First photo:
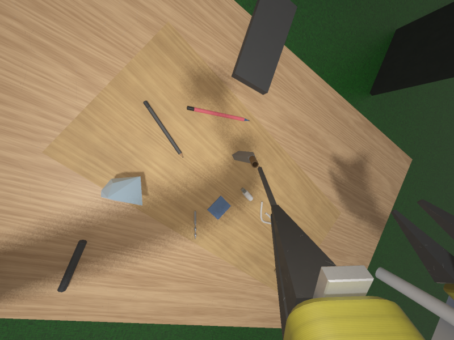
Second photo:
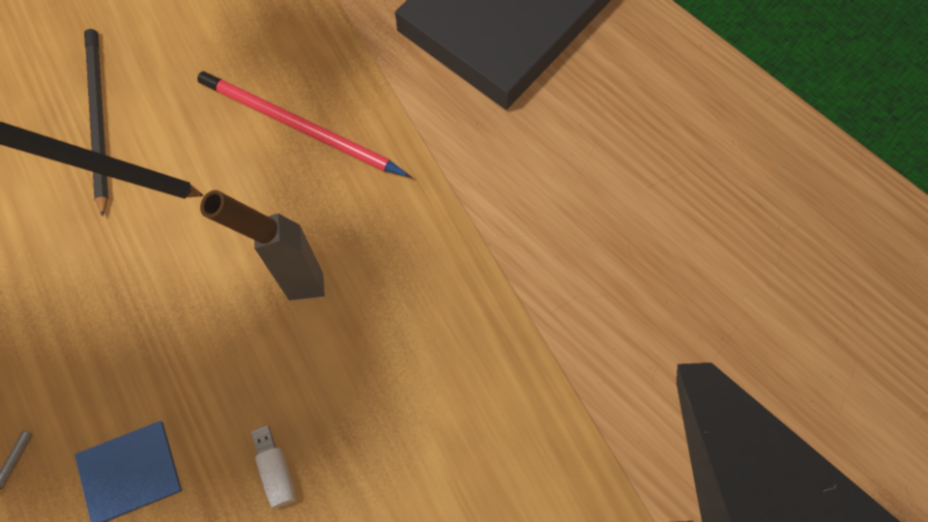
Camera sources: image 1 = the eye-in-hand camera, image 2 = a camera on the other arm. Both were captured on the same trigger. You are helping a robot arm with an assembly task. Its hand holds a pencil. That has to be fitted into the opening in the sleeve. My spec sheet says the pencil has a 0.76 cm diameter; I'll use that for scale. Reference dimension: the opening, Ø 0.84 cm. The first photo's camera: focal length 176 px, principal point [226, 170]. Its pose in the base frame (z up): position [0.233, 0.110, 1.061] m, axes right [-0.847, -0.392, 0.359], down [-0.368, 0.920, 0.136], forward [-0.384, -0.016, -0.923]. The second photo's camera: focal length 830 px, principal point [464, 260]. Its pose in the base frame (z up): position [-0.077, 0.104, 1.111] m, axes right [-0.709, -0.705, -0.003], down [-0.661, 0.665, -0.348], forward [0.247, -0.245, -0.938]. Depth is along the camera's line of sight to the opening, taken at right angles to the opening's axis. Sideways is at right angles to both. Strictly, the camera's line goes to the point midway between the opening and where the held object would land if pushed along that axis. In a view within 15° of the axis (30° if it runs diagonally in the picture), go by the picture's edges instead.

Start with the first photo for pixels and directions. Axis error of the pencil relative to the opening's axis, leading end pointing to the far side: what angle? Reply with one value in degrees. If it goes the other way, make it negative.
-7

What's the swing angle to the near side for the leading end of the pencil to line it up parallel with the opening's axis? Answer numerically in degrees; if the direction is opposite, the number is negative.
-7
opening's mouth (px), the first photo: [255, 164]
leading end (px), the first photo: [258, 166]
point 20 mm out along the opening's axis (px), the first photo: [256, 168]
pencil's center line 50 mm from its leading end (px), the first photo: [265, 182]
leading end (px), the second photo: [202, 195]
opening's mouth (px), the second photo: [211, 203]
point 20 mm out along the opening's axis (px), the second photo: [175, 186]
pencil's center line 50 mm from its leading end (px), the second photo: [94, 161]
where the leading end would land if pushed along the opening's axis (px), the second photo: [220, 204]
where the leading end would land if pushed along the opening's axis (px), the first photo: [257, 164]
